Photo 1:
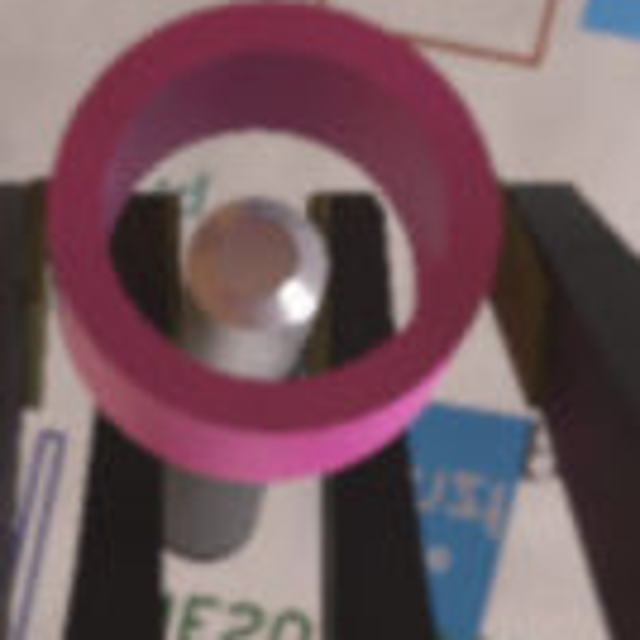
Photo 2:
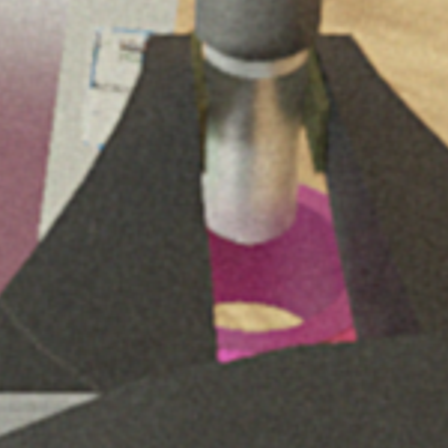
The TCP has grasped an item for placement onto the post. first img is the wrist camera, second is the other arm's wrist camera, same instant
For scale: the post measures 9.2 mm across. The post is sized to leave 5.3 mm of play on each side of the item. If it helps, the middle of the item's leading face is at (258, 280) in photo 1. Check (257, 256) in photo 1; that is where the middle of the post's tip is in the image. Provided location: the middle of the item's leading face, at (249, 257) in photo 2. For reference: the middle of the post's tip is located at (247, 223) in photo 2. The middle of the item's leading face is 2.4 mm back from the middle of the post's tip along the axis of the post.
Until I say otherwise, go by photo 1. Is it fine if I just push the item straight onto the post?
Yes. It's lined up and straight, so push it straight on.
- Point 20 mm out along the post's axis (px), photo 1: (278, 164)
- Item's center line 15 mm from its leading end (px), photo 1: (273, 214)
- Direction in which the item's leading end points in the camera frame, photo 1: [0.00, 0.28, 0.96]
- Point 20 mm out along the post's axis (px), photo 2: (240, 368)
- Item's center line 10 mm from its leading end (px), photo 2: (245, 331)
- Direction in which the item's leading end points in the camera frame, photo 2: [0.00, -0.82, -0.57]
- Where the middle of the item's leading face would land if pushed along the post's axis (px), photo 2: (250, 238)
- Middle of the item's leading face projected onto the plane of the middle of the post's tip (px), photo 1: (255, 289)

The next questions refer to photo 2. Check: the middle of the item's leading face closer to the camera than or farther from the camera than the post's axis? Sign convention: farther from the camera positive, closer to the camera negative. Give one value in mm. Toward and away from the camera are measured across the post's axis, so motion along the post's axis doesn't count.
-2.2
